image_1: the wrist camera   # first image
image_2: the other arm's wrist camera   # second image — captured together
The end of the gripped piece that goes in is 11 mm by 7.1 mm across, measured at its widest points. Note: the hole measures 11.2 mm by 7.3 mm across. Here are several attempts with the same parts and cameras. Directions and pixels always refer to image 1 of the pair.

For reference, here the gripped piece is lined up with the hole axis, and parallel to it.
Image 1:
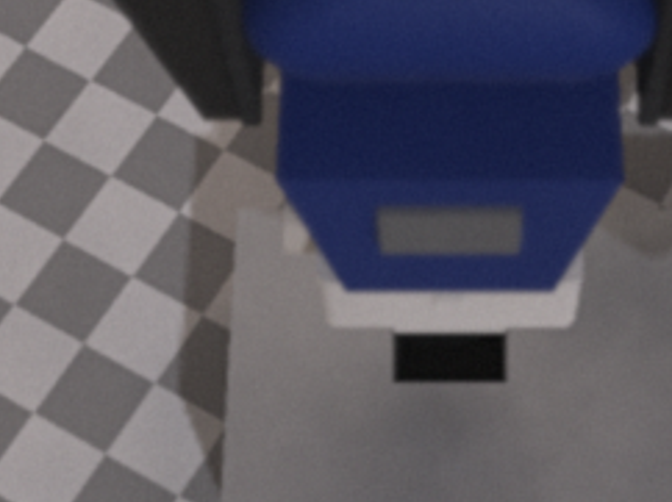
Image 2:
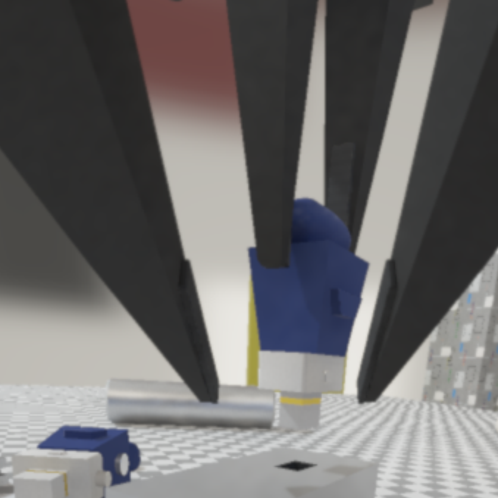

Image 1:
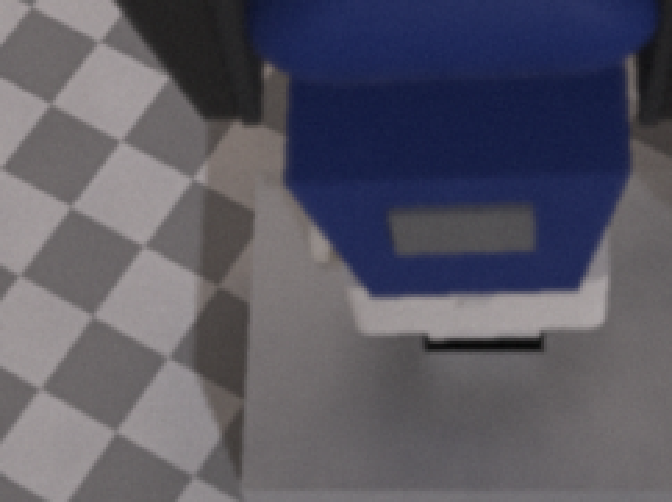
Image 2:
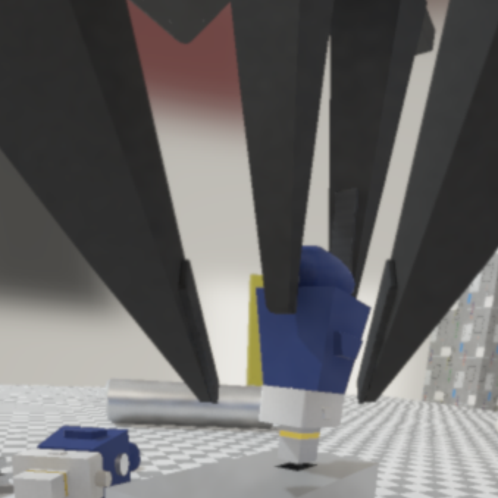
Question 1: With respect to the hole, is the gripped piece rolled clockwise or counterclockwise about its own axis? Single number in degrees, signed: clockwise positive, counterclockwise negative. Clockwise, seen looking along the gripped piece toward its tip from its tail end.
0

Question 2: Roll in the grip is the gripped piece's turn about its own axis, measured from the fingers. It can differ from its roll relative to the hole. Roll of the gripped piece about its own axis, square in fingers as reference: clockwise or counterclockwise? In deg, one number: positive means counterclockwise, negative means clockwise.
0

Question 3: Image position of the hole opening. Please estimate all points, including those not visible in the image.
(484, 315)

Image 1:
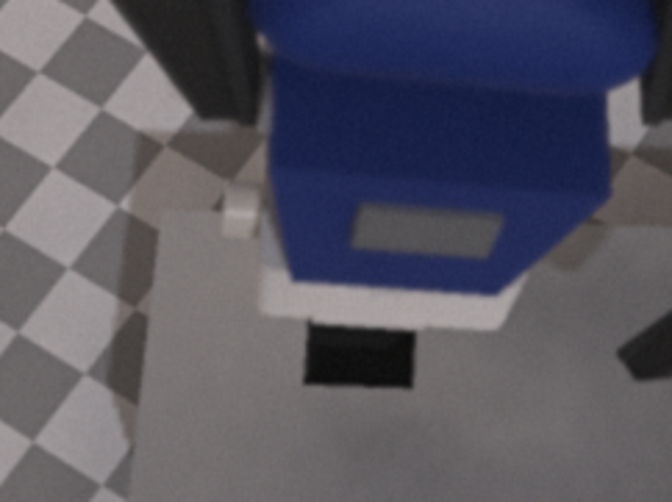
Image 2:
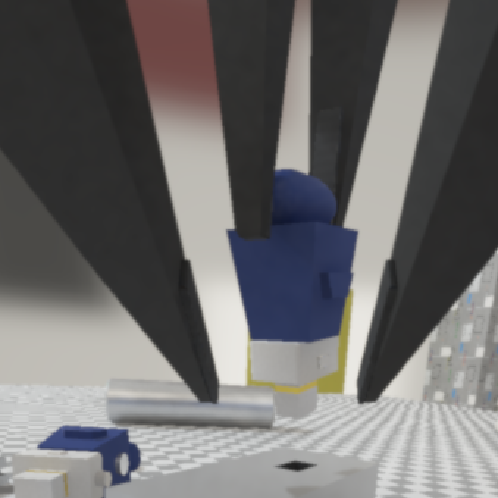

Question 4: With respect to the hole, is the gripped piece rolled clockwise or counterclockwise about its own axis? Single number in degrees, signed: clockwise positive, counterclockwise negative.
-2

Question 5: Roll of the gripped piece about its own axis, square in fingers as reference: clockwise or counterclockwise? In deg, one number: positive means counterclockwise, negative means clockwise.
0

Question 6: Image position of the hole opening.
(360, 352)

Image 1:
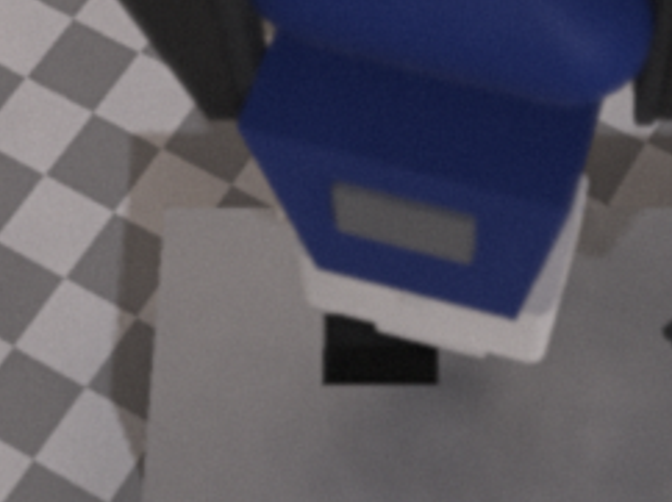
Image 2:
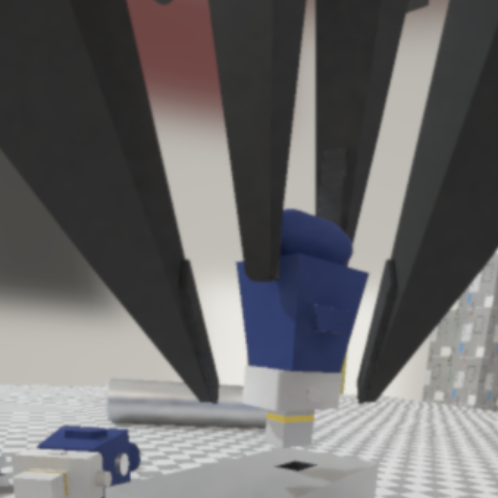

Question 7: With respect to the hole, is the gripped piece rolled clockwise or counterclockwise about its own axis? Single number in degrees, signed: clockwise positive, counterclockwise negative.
16

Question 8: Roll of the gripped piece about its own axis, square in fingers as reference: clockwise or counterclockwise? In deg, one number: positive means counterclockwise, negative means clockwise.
-16

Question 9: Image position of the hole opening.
(381, 349)

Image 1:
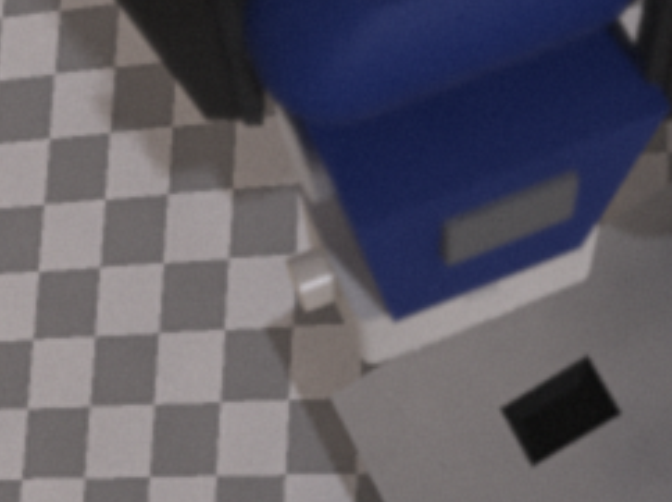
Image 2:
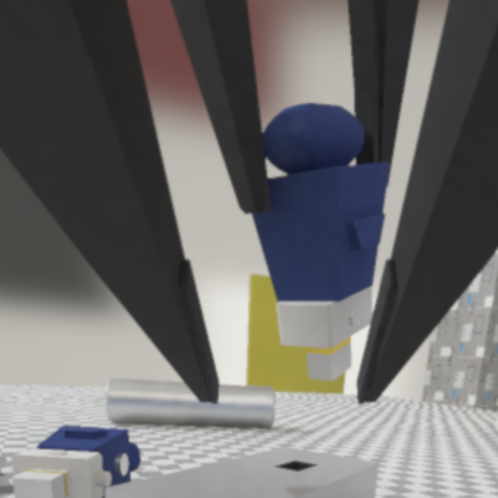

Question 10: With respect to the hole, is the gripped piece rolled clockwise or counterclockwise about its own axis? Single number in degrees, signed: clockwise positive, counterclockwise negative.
3

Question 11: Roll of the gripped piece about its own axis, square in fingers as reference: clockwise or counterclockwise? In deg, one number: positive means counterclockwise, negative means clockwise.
24

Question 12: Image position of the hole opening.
(559, 411)
